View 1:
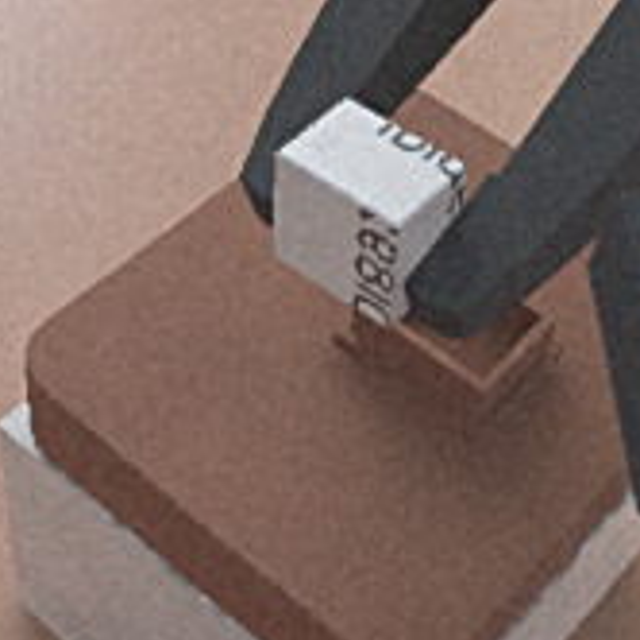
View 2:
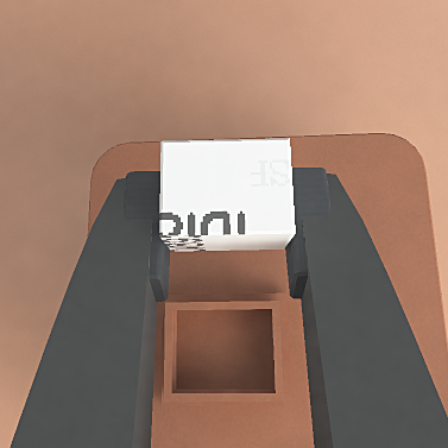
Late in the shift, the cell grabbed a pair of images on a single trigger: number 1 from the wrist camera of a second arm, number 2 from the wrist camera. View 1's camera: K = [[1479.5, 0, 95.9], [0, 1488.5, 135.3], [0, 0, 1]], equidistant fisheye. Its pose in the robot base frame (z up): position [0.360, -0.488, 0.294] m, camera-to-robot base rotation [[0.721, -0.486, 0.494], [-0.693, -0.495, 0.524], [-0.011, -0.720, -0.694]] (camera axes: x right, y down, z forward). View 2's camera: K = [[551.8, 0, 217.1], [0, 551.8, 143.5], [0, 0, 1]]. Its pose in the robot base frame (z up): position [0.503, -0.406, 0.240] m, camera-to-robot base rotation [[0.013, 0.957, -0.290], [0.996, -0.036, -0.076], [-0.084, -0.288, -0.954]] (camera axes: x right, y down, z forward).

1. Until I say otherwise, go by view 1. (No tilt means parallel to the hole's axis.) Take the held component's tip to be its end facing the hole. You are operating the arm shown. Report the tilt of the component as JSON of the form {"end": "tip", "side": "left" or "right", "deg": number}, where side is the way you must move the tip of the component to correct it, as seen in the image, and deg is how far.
{"end": "tip", "side": "left", "deg": 4}

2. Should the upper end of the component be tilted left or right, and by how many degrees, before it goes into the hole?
Right, 4 degrees
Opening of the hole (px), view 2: (222, 350)
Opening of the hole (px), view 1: (458, 309)
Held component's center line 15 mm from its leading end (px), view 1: (369, 189)
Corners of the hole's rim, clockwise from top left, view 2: (172, 310), (272, 308), (275, 393), (171, 393)

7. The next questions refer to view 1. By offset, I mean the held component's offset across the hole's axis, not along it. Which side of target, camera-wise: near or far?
Near.

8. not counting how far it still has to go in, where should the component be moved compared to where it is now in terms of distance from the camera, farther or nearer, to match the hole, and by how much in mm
farther, 23 mm
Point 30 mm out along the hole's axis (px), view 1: (489, 186)
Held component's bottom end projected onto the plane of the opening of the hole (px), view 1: (338, 392)
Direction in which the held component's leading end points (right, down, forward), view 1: [0.07, 0.74, 0.67]
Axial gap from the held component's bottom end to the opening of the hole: 32 mm
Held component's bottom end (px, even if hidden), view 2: (226, 210)
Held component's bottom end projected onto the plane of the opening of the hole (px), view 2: (235, 232)

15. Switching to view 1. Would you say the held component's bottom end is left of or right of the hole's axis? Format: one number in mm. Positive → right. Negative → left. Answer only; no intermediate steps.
-16

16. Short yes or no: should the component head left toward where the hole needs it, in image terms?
No
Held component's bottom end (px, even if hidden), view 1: (363, 263)
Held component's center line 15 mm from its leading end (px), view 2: (226, 193)
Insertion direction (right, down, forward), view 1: [0.01, 0.72, 0.69]
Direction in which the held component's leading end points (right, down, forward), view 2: [0.02, 0.31, 0.95]

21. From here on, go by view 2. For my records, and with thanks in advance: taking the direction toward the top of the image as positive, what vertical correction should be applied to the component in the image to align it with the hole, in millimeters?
-28 mm

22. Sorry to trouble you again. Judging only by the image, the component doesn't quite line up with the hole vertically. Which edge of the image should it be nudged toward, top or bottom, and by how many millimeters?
Bottom, 28 mm

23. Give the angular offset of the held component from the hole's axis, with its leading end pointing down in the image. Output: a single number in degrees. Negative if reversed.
1

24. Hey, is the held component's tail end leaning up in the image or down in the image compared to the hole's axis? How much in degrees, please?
1° up
